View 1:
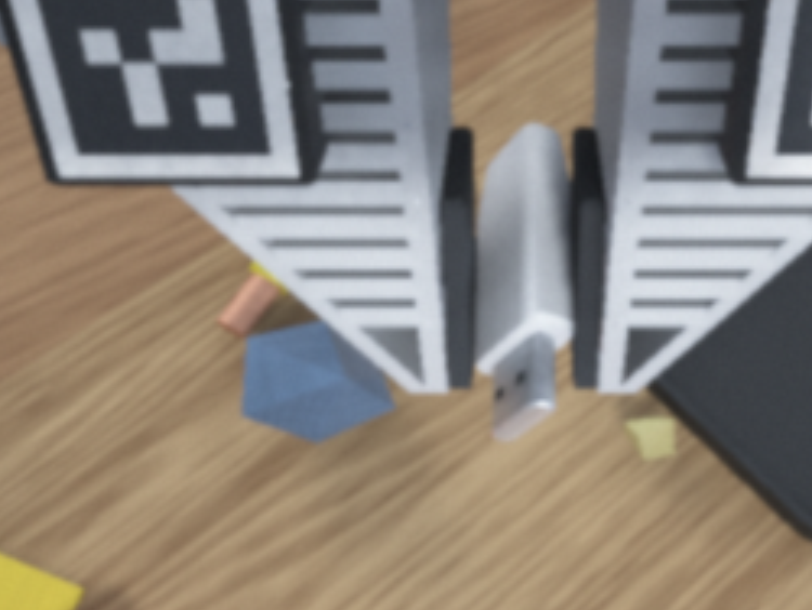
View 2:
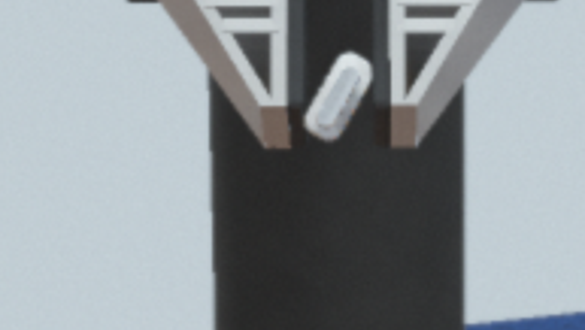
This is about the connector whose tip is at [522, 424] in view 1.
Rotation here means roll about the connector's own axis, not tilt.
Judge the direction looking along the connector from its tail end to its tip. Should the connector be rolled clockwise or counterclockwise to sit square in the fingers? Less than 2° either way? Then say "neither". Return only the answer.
Clockwise
